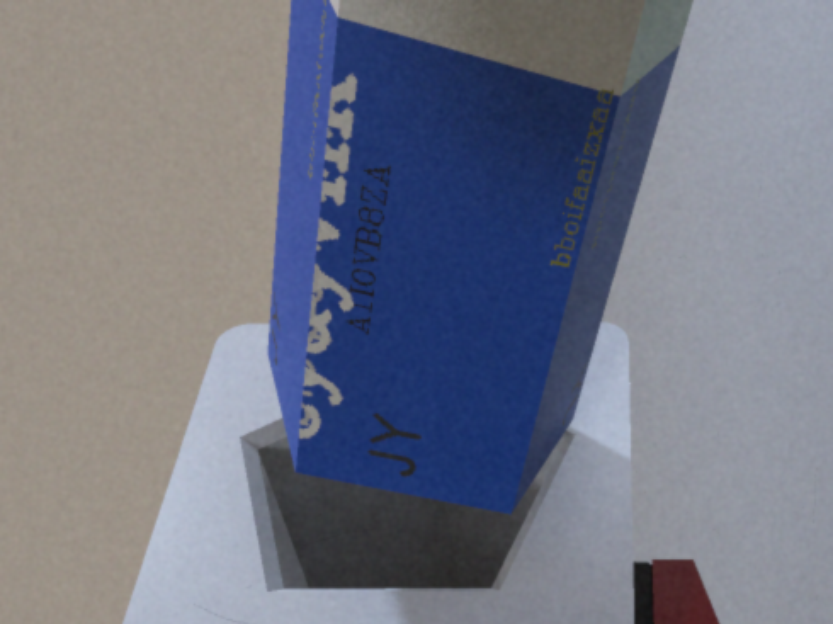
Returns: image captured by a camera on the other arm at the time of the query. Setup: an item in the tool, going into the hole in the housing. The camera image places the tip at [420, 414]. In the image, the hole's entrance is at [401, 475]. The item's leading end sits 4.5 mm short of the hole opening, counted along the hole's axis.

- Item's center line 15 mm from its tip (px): [454, 217]
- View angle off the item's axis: 57 degrees
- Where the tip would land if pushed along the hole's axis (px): [428, 457]
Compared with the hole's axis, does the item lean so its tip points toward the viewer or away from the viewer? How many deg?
Toward, 7 degrees
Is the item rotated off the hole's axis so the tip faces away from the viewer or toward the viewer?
Toward
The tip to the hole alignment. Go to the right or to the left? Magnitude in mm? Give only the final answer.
Left, 2 mm
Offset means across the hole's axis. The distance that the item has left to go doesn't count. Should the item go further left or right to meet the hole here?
left
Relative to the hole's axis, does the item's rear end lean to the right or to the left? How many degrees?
Right, 18 degrees
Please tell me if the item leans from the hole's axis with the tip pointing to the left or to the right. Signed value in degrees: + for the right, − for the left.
-18
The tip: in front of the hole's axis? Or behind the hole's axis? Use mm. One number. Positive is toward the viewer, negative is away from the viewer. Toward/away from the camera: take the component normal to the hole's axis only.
-1
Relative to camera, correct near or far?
Near
